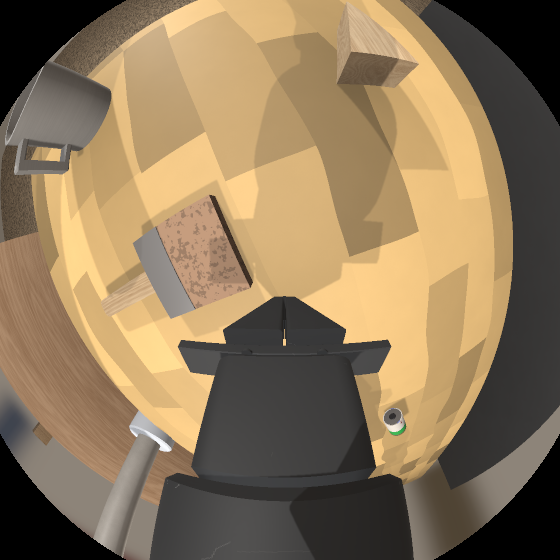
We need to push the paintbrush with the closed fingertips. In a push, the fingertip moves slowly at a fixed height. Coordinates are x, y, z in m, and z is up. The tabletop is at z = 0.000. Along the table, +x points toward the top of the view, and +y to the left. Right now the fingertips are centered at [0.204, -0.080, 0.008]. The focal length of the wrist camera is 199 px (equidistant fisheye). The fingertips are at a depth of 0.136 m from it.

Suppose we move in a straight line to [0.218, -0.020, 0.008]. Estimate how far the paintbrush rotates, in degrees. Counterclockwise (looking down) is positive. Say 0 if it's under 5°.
14

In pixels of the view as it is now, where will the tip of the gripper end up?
[199, 284]

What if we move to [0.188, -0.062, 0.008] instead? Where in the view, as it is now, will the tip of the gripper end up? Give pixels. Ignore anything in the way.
[259, 323]

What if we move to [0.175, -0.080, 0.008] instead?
[284, 338]
